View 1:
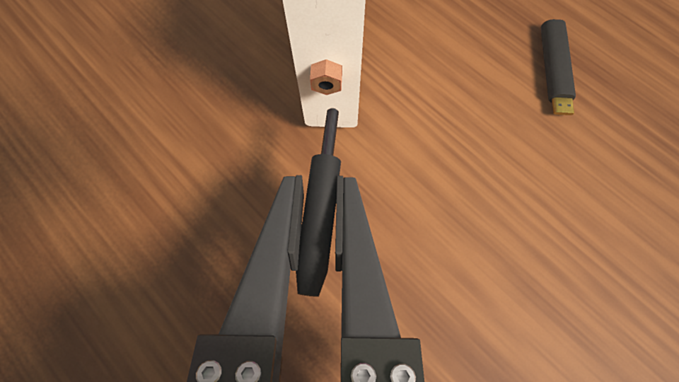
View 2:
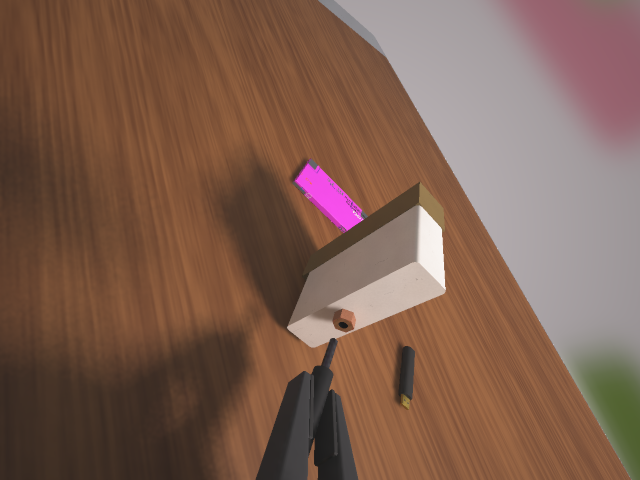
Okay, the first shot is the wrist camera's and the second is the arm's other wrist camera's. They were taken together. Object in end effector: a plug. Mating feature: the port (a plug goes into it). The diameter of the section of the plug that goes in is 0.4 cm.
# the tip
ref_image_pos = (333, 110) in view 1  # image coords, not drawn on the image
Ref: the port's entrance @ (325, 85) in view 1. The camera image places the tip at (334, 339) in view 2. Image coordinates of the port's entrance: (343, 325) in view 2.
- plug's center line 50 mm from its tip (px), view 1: (312, 262)
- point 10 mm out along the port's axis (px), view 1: (324, 113)
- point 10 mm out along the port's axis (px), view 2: (338, 342)
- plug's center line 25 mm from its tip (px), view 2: (318, 386)
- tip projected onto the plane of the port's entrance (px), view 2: (336, 332)
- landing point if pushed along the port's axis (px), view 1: (333, 98)

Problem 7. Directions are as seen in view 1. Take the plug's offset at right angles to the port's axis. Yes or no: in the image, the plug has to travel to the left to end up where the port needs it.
Yes

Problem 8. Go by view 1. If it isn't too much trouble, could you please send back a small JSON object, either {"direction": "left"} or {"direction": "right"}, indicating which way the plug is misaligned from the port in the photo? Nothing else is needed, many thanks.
{"direction": "right"}

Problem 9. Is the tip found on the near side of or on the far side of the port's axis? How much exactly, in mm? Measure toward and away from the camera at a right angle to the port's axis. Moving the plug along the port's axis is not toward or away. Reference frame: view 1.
far side, 7.0 mm

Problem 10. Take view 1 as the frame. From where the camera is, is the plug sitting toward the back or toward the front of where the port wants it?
back

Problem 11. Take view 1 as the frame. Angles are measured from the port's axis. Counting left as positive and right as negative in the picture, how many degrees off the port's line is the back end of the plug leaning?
4°

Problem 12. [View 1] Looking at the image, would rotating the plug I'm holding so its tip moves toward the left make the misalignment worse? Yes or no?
No

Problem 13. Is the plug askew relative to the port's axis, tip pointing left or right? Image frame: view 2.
right

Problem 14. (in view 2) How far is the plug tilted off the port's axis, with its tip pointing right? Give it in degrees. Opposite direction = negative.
3
